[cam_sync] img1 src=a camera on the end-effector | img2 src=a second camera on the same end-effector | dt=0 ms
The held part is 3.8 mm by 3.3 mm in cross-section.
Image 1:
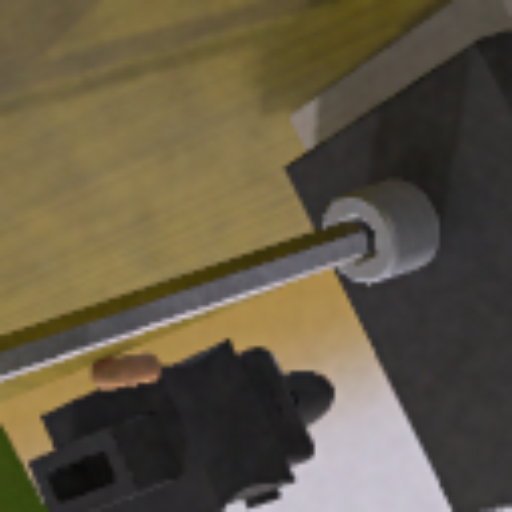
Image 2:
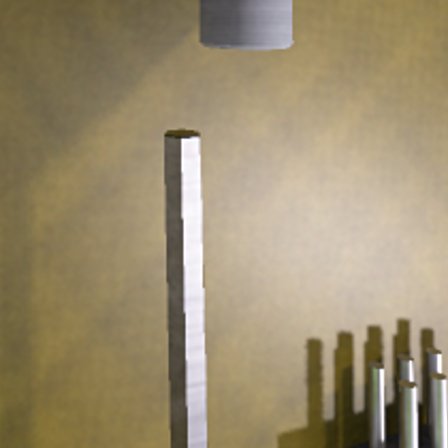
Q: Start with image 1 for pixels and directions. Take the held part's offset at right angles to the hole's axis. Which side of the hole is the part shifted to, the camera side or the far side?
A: The camera side, 8.2 mm.

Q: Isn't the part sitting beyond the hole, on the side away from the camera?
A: No

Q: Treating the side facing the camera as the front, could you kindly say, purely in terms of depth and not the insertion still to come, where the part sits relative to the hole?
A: In front of it
